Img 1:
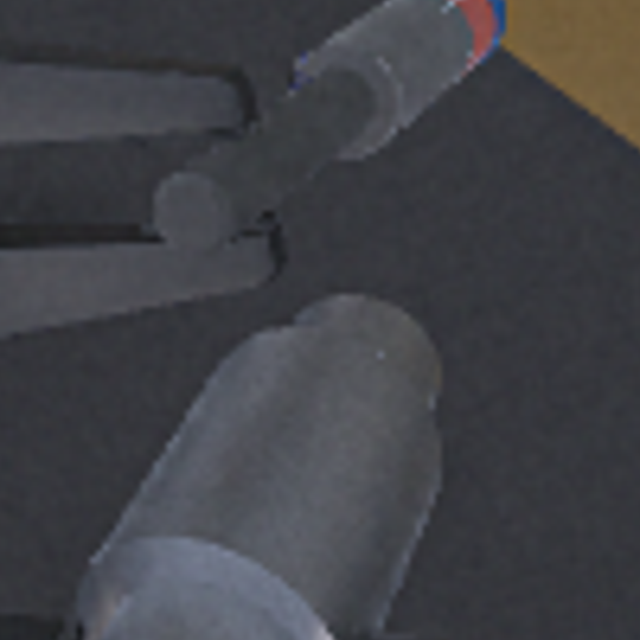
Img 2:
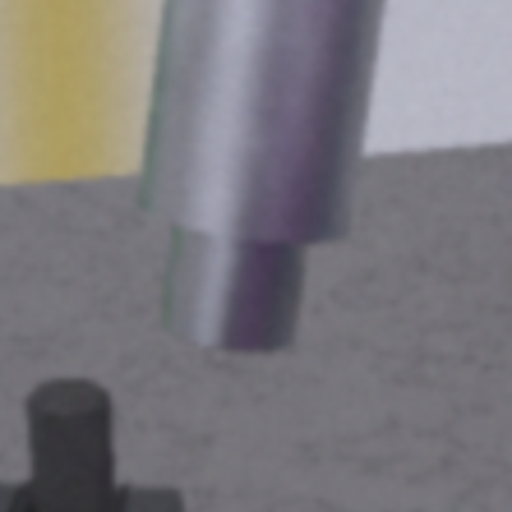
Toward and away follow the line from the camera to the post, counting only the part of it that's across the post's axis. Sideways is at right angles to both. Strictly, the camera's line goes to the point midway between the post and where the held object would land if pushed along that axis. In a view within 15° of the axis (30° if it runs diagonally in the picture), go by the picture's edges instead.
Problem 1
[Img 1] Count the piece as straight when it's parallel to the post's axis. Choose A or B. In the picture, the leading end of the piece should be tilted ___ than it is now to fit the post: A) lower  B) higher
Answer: A
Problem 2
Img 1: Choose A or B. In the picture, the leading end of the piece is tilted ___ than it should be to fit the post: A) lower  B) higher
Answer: B
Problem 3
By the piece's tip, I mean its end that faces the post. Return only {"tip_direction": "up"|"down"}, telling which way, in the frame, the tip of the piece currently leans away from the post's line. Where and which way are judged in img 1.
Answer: {"tip_direction": "up"}
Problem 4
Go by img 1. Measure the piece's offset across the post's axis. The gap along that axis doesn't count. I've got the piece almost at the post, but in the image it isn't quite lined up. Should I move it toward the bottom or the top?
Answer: top
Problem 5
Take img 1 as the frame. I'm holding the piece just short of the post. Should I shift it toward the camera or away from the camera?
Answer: I should shift it away from the camera.
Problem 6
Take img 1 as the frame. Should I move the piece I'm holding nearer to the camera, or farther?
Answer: I should move it farther.
